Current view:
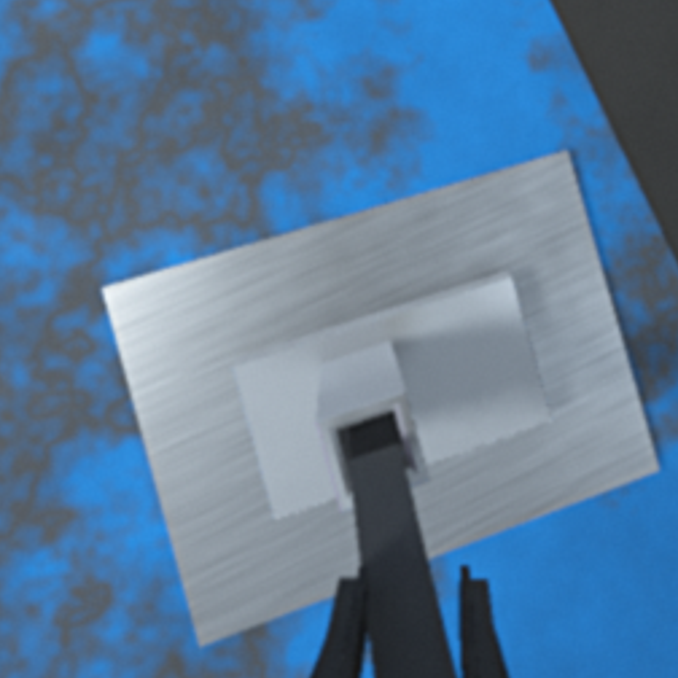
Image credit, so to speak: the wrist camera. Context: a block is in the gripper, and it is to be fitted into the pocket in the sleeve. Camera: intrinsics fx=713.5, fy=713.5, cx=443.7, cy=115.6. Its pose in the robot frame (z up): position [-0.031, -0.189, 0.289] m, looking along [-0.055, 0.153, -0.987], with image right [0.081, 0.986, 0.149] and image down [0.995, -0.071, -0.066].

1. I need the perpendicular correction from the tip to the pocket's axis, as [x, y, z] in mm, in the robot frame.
[-5.4, -1.1, 0.0]

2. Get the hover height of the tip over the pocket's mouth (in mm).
3.2

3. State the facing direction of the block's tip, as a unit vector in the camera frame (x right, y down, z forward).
[-0.20, -0.12, 0.97]

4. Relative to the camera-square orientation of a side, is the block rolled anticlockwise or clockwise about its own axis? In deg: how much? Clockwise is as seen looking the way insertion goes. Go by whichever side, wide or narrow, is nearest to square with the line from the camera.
4 degrees anticlockwise

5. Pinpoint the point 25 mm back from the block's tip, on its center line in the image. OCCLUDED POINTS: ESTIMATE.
[391, 535]

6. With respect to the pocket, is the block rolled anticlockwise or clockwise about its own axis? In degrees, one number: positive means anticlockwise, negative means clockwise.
-1

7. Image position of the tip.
[379, 474]

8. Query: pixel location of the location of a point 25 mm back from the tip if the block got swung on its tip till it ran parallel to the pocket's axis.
[385, 518]

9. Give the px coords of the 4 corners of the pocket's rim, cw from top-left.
[335, 432], [394, 411], [411, 470], [352, 491]

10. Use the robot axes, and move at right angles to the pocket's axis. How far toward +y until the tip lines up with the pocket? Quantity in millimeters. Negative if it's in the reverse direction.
-1.1

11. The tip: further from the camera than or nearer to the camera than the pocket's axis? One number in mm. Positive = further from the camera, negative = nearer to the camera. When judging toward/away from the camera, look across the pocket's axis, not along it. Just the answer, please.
+5.5

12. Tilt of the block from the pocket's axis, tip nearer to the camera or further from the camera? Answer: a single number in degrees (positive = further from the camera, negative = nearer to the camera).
-11

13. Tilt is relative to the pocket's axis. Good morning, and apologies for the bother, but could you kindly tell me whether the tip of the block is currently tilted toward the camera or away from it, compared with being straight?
Toward

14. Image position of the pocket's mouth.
[373, 451]

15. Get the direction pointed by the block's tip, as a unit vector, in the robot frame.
[-0.19, -0.04, -0.98]

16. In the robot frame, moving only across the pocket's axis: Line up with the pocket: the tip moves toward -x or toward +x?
-x

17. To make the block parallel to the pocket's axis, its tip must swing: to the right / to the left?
Right

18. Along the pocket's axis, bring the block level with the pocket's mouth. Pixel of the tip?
[379, 470]

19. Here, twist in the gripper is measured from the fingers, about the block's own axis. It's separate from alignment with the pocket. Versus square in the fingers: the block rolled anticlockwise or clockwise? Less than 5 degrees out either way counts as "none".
Anticlockwise
